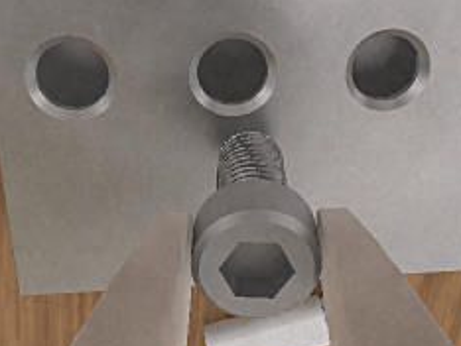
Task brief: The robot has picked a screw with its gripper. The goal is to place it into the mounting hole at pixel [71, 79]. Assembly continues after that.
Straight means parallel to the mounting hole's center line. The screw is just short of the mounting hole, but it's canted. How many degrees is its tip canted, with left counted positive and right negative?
-5°

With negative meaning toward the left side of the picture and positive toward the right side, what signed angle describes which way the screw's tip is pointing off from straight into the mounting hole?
+5°

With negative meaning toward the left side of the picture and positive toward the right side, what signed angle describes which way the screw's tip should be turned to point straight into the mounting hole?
-5°

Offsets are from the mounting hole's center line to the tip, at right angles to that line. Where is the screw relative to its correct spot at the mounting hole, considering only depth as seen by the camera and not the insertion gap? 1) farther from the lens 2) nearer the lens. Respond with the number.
1

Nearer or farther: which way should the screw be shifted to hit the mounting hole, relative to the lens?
Nearer

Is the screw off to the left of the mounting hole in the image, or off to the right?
It's off to the right.

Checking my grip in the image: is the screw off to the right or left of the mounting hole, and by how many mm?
Right, 41.4 mm

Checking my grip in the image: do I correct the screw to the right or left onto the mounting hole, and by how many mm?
Left, 41.4 mm
